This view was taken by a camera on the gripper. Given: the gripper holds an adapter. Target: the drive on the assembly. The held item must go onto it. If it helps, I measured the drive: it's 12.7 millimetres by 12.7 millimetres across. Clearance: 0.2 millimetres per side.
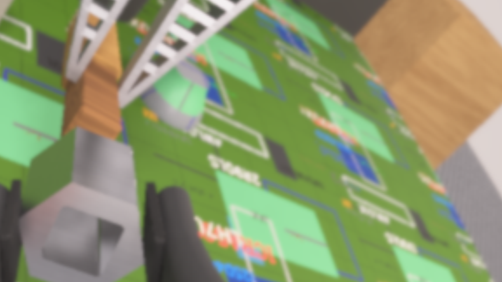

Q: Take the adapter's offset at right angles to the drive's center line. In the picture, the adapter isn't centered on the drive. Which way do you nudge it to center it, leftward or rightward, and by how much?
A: Rightward, 1.2 mm
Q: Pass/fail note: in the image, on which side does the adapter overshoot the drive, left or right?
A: Left
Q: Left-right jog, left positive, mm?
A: -1.2 mm
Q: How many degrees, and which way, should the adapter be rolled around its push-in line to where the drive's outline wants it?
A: 9° clockwise.
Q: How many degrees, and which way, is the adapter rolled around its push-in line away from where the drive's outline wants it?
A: 9° counterclockwise.
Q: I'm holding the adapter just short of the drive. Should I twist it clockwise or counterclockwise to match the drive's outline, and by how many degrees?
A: Clockwise, 9 degrees.
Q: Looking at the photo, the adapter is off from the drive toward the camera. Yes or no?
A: Yes
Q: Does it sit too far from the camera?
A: No.
